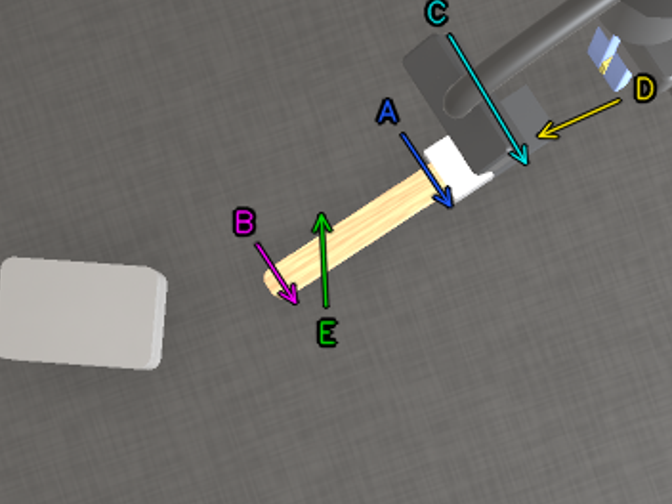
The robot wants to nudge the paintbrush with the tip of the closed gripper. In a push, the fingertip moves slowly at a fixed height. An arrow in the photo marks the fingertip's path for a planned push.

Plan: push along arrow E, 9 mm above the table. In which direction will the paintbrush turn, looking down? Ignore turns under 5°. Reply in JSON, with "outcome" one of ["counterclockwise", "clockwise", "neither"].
{"outcome": "clockwise"}
